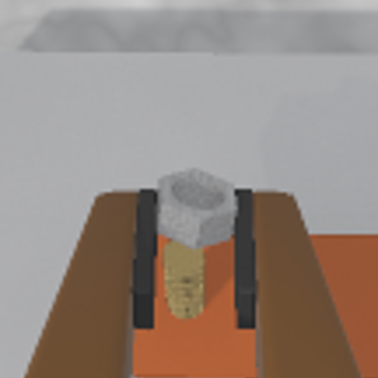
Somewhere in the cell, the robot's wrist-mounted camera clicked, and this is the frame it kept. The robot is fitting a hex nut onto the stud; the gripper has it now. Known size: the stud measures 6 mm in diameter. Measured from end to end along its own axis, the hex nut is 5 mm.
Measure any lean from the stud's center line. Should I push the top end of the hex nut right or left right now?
Left
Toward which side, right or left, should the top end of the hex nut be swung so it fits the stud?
left
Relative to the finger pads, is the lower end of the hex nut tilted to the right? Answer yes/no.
No
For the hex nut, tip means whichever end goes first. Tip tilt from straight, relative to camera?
32° toward the camera.
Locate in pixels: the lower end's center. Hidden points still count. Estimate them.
(192, 224)
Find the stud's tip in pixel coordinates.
(183, 255)
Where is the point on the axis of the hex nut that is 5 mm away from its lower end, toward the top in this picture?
(198, 193)
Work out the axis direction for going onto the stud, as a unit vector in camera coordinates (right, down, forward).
[0.00, 0.35, 0.94]
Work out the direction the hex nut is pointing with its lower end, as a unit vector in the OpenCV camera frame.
[-0.17, 0.78, 0.60]
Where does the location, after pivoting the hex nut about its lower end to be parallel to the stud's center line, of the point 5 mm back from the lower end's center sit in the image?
(191, 210)
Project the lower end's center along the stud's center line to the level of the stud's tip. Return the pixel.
(192, 254)
